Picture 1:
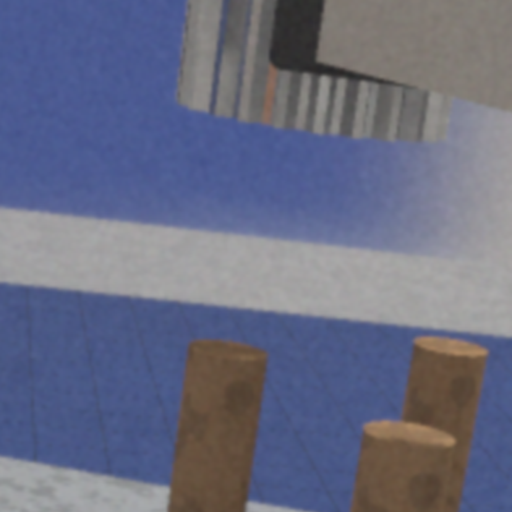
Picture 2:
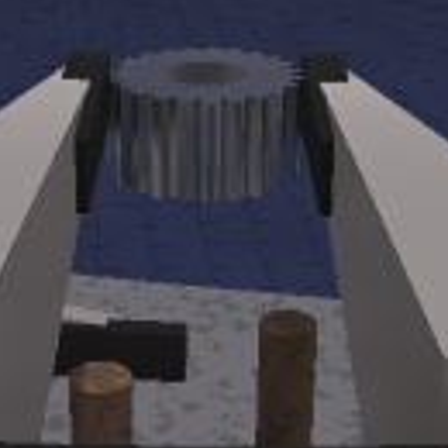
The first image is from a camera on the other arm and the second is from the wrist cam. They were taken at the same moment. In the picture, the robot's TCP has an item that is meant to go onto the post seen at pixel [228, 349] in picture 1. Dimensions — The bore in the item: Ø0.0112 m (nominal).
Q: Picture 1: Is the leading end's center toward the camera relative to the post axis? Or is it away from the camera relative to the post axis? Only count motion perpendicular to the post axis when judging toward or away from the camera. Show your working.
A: Picture 1: leading end at (310, 119), post at (228, 349)
Picture 2: leading end at (205, 167), post at (288, 322)
Let g be the gap along the axis, d the offset away from picture 1's camera, and s the offset to the right in picture 1
s ≈ 5.1 mm
In picture 1 it looks 23.0 mm out along the axis: 0.98 g + 0.22 d = 23.0
In picture 2 it looks -12.2 mm across the axis (right is positive): 1.0 d + 0.01 s = -12.2
Solving: g = 26.2 mm, d = -12.3 mm
Answer: toward
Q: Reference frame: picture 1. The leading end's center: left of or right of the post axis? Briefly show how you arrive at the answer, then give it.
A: Leading end at (310, 119), post at (228, 349)
Gap along the axis ≈ 26.3 mm
Pushed straight on, it lands at (273, 382)
Its miss has a component of 48.9 px right
Scale that way ≈ 9.54 px/mm
Offset = 48.9 / 9.54 = 5.1 mm
Answer: right
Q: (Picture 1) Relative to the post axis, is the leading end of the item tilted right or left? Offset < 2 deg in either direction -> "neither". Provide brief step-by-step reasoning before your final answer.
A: Leading end at (310, 119)
10 mm back along its center line: (326, 12)
If it were straight, that would be at (326, 12)
The difference has a component of 0.0 px left
At about 10.53 px/mm, that's 0.0 / 10.53 = 0.0 mm
Its back end leans asin(0.0 / 10) = 0° that way
Answer: neither
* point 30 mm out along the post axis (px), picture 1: (266, 64)
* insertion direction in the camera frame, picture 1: [-0.13, 0.94, 0.32]
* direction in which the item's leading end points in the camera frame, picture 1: [-0.13, 0.94, 0.32]
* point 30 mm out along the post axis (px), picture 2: (294, 132)
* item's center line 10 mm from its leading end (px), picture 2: (205, 98)
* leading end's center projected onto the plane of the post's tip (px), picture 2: (203, 336)
